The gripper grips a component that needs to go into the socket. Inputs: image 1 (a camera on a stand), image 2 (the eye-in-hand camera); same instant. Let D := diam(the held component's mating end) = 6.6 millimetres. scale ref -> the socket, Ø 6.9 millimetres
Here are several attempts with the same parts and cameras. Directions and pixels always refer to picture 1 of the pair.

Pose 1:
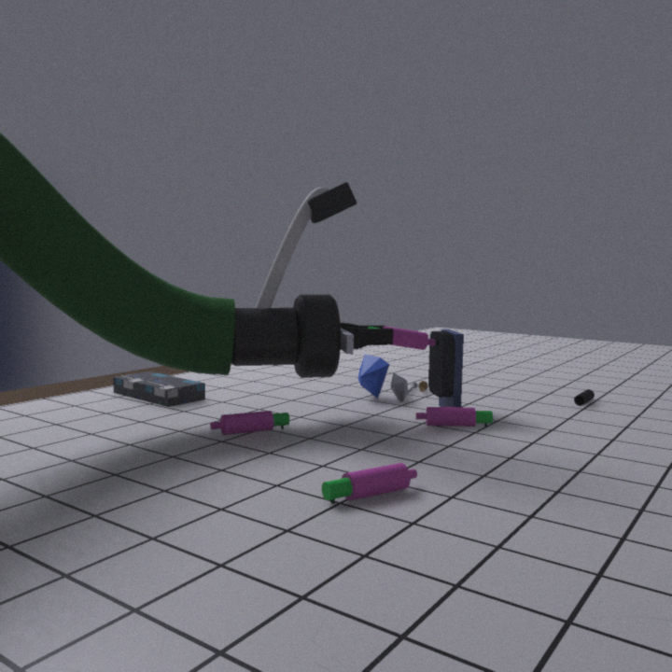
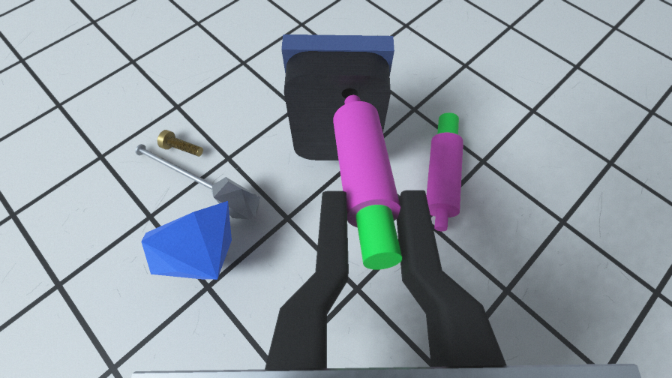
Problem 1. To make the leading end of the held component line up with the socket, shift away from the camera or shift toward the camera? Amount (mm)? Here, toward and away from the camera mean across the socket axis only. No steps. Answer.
1 mm away
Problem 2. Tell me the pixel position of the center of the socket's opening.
(437, 343)
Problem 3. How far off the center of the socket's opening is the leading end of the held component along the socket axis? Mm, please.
4 mm

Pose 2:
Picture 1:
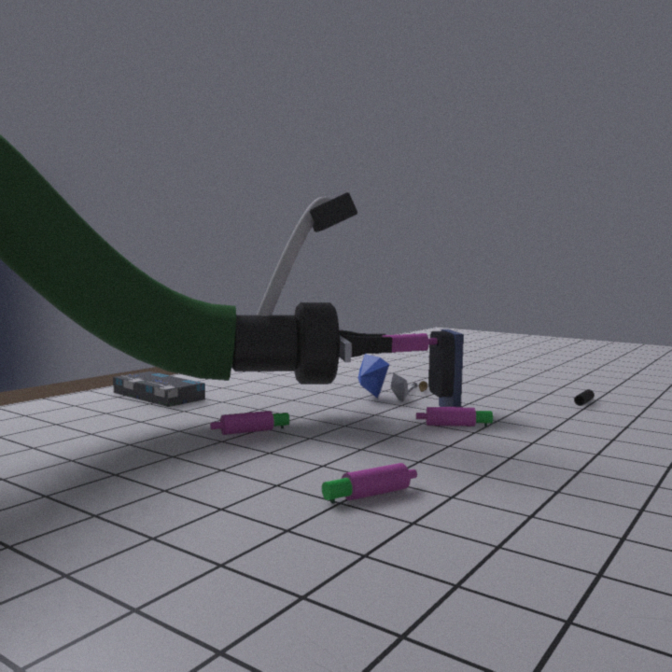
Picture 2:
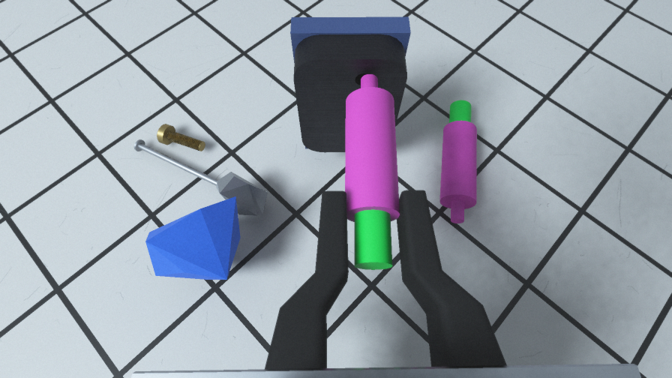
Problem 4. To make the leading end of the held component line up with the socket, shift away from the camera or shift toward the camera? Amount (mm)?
2 mm away
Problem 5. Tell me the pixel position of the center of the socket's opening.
(437, 343)
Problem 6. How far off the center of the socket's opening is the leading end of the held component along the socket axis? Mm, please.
2 mm

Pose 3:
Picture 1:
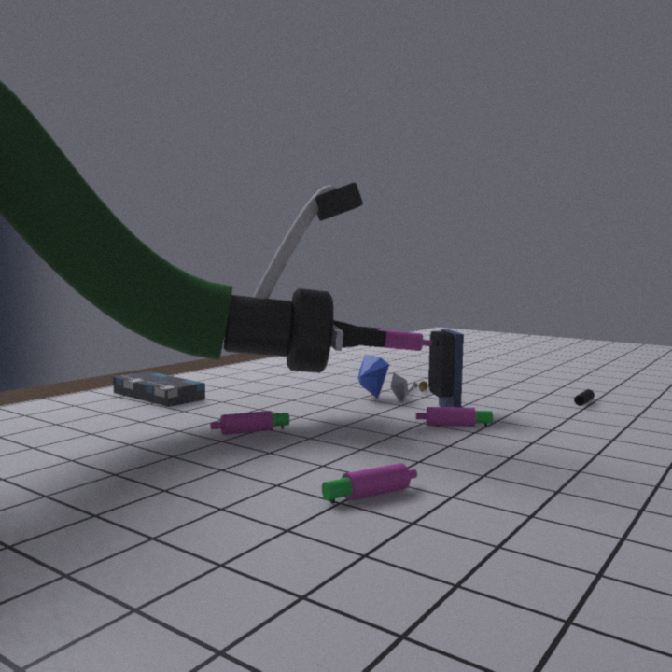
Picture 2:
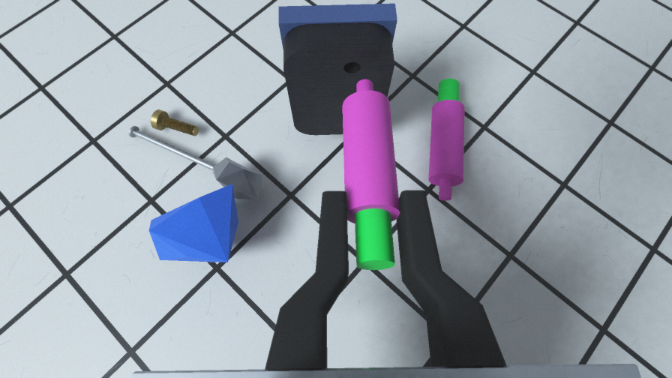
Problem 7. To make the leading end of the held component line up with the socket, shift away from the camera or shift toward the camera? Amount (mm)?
4 mm away
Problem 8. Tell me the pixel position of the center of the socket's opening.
(437, 343)
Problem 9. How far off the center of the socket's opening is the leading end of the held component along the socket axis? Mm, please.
9 mm
